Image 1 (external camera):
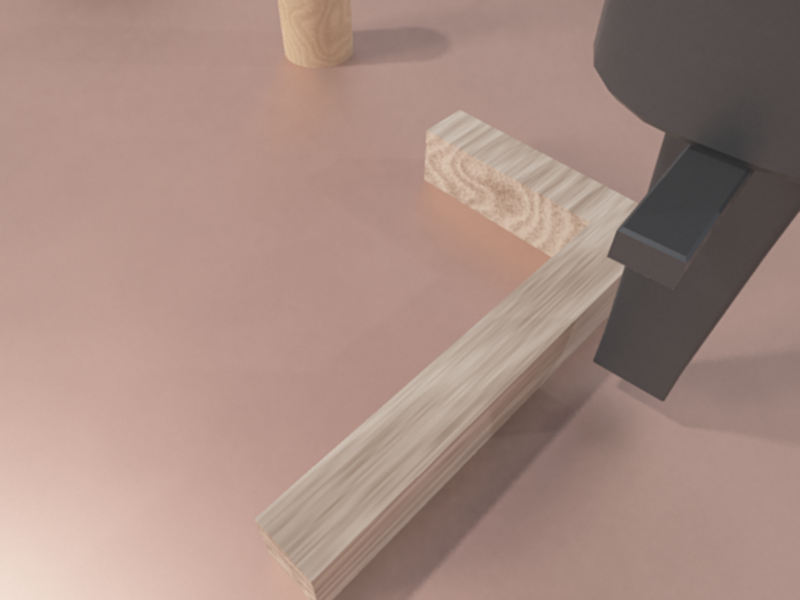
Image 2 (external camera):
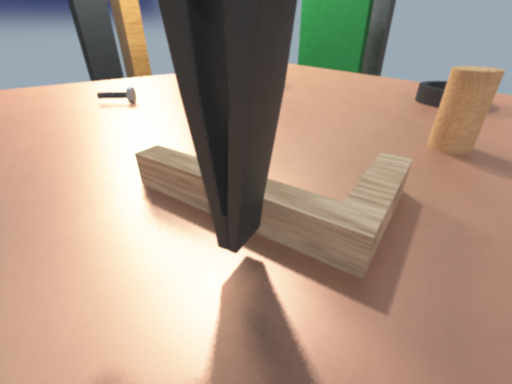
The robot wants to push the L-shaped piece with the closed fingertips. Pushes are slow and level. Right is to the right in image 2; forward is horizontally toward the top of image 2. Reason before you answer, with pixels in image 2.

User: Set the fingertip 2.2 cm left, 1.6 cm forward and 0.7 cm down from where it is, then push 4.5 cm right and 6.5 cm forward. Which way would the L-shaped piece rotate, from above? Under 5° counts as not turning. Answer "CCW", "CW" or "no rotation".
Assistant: Center of mass: [280, 195]
Path: [202, 227] to [275, 174]
Looking along the push, its line passes 2.4 cm left of the center of mass.
Pushing on the left turns it clockwise.
Answer: CW
